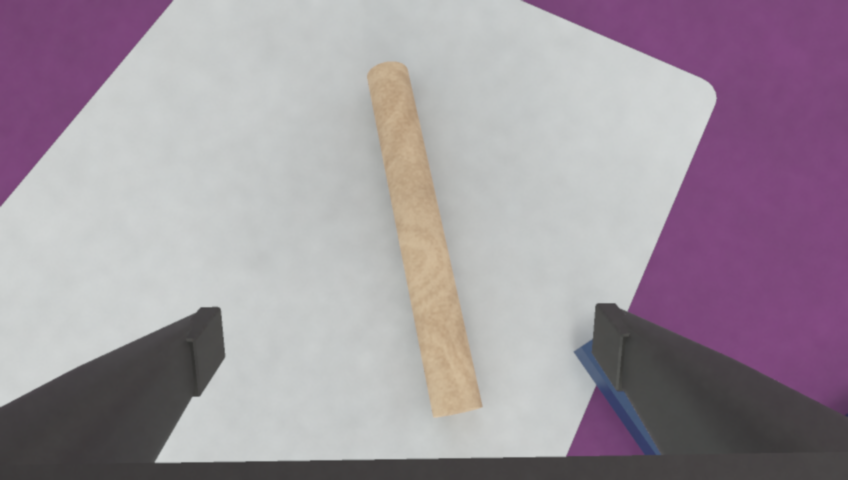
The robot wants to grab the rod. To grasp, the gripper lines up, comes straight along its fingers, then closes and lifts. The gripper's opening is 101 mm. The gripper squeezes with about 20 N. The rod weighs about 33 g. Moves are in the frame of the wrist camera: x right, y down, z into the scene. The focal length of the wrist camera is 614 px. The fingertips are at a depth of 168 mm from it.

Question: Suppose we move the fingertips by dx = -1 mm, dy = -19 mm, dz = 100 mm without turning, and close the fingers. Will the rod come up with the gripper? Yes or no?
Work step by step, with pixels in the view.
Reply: Open fingertips: (297, 254) and (528, 253)
Their height above the table: 13 mm
Way in: clear.
The fingers overlap it by 13 mm from their tips.
Width at the pads: 20 mm
Once gripped, the pads press on it about 10° from head-on.
Weight: about 33 g
Center of mass: (419, 226)
The pads can hold that.
Answer: Yes

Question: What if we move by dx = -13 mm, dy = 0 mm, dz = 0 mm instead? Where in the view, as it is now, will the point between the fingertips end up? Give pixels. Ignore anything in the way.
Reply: (362, 330)

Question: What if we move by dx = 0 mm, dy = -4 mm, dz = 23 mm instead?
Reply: (411, 306)

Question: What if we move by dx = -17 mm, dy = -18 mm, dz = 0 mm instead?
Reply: (347, 265)

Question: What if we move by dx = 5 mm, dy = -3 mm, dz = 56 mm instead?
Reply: (427, 299)

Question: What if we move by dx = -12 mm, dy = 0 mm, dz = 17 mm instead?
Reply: (369, 322)

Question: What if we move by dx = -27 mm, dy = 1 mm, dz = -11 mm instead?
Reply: (302, 339)

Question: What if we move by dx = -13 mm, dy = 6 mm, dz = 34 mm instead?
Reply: (371, 333)

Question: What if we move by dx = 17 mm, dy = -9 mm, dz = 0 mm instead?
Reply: (471, 296)
